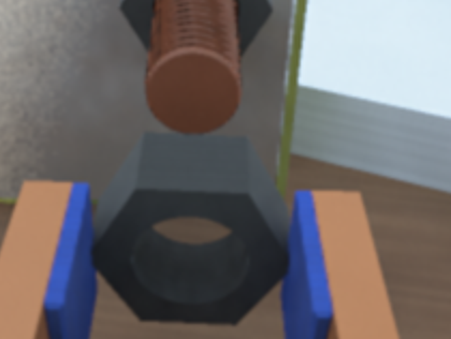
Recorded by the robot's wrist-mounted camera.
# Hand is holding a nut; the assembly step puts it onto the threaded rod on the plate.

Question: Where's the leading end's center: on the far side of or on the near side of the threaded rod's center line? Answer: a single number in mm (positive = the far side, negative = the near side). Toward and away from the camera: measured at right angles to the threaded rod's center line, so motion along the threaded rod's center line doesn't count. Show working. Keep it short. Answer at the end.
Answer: Leading end at (193, 203), threaded rod at (193, 95)
Gap along the axis ≈ 14.0 mm
Pushed straight on, it lands at (195, 152)
Its miss has a component of 57.1 px to the far side
Scale that way ≈ 5.24 px/mm
Offset = 57.1 / 5.24 = 10.9 mm
So: 10.9
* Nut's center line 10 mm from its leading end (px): (191, 246)
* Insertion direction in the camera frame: [0.01, -0.68, 0.73]
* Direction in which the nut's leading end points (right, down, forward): [0.03, -0.68, 0.73]
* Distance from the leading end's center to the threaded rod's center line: 10.9 mm
